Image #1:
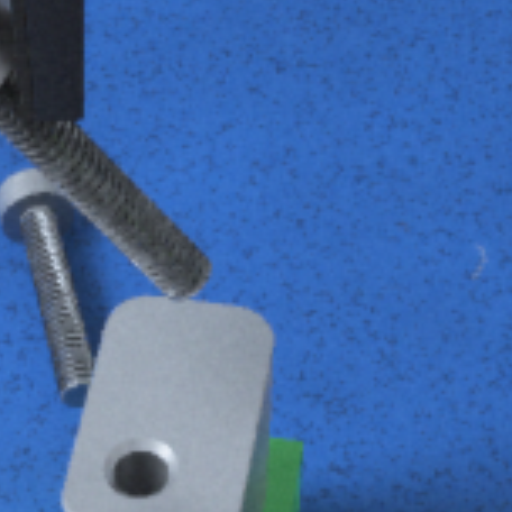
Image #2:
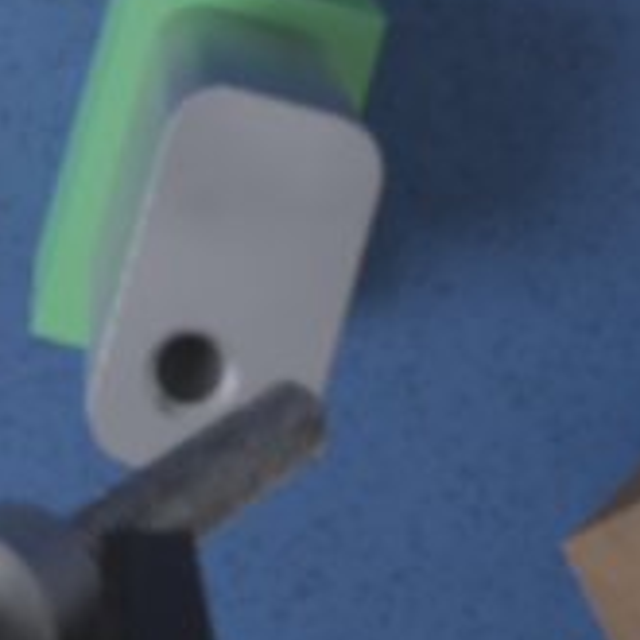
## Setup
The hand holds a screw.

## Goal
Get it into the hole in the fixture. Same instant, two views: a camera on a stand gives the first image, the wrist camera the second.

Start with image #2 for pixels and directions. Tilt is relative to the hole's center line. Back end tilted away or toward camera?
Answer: toward
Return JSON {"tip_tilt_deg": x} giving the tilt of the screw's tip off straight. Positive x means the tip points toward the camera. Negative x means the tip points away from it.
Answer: {"tip_tilt_deg": -14}
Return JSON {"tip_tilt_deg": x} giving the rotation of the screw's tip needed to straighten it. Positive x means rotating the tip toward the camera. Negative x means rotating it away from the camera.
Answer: {"tip_tilt_deg": 14}
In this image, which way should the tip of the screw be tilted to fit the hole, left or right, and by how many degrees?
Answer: Left, 32 degrees
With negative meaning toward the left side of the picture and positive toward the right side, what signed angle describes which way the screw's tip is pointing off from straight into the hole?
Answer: +32°
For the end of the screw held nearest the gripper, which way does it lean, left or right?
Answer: left
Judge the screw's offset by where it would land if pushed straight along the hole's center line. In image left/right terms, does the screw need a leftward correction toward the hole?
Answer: Yes
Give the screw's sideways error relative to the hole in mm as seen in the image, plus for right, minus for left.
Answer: +10 mm
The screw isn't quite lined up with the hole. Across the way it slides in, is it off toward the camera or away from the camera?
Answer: toward
